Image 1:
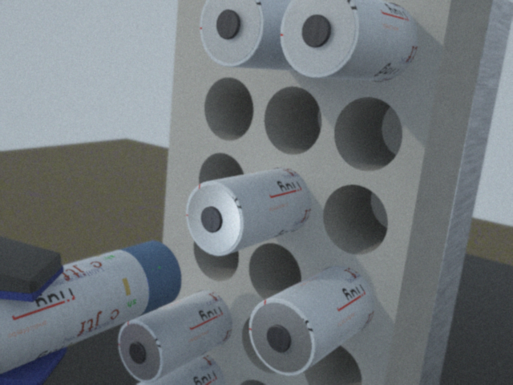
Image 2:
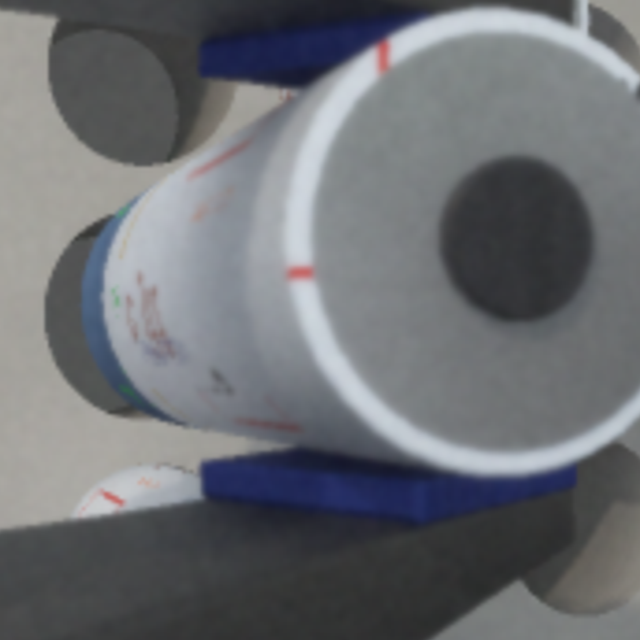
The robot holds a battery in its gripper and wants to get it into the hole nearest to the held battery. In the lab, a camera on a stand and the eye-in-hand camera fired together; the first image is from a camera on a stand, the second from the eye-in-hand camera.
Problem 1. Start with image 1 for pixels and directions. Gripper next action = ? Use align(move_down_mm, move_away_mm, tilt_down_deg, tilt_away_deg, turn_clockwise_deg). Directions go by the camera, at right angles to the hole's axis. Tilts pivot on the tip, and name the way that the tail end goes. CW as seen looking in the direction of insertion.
align(-0.1, 0.1, 0, 0, 0)
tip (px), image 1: (158, 272)
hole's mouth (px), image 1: (215, 252)
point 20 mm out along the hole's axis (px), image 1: (177, 266)
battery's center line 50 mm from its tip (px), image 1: (14, 322)
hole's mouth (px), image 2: (142, 314)
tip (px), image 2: (196, 303)
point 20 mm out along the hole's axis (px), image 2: (177, 307)
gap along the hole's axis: 29 mm
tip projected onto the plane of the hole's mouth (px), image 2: (143, 314)
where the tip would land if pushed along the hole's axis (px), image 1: (215, 252)
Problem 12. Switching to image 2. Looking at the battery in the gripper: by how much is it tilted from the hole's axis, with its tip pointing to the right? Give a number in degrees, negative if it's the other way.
0
